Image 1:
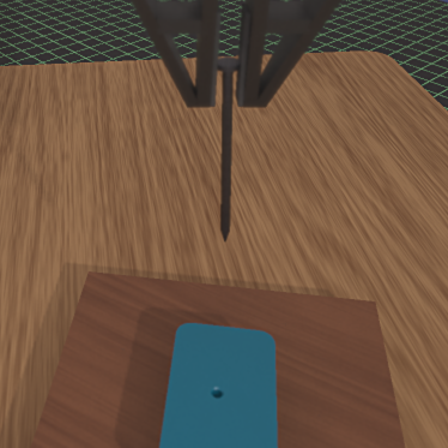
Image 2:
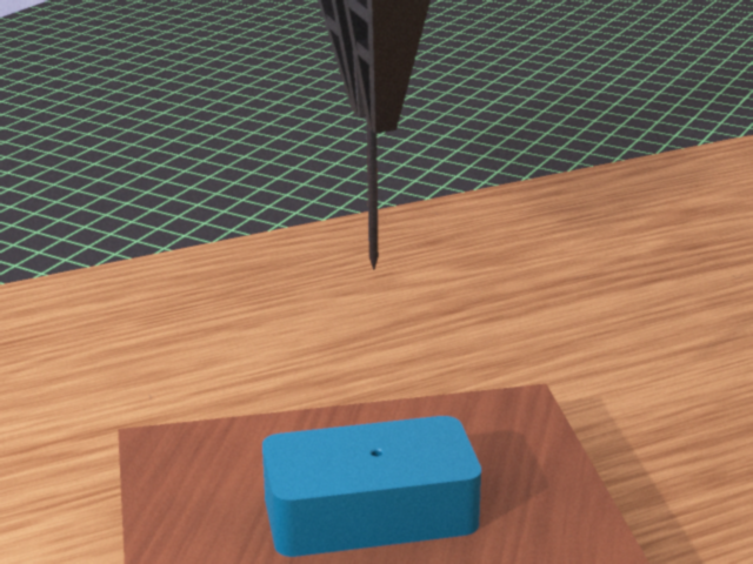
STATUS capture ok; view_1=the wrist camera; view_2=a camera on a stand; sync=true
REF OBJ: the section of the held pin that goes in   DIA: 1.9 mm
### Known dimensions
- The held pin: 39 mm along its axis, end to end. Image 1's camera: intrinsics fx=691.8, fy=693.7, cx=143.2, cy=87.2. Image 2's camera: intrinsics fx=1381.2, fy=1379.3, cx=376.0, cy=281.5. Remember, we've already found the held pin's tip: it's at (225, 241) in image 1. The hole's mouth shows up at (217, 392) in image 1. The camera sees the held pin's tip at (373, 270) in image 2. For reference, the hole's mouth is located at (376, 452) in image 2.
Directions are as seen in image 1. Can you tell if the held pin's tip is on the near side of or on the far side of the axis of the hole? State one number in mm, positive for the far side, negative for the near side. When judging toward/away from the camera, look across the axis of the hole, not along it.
0
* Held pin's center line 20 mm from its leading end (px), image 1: (226, 155)
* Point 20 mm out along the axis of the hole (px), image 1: (221, 326)
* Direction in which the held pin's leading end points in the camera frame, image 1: [0.04, 0.90, 0.44]
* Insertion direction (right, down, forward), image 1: [0.00, 0.90, 0.44]
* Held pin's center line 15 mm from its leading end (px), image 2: (372, 199)
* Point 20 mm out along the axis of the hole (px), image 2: (376, 371)
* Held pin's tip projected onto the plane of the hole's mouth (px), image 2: (374, 451)
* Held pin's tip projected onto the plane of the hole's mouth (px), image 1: (215, 393)
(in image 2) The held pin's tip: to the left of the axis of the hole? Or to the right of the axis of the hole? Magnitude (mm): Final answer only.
0 mm
